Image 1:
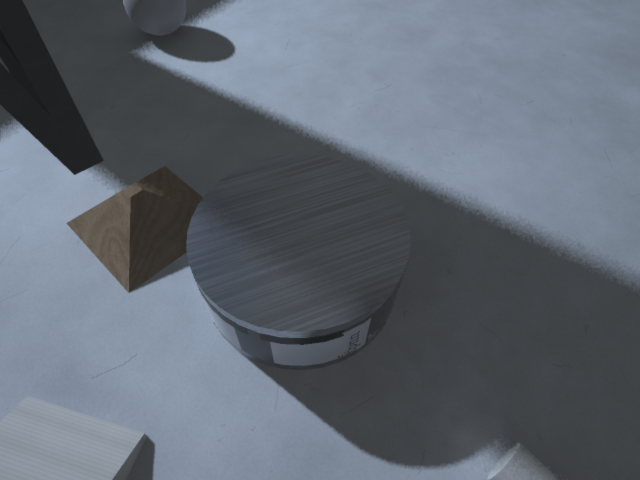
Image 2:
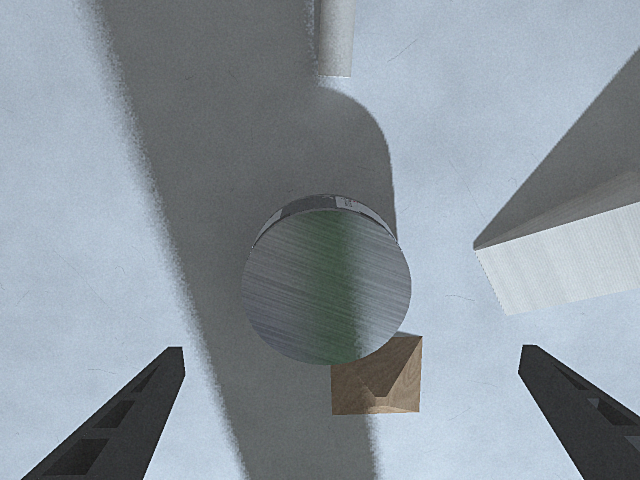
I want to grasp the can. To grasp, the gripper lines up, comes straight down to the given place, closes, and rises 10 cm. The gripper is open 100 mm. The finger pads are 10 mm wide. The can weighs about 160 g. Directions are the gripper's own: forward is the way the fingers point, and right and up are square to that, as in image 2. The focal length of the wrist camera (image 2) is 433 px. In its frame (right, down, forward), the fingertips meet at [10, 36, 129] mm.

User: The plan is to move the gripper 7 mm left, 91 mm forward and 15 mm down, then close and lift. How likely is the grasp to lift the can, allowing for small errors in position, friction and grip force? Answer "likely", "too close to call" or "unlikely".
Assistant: likely

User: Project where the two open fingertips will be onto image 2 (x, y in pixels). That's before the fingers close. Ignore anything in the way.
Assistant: [224, 280] and [422, 279]

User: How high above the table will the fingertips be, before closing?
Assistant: 30 mm
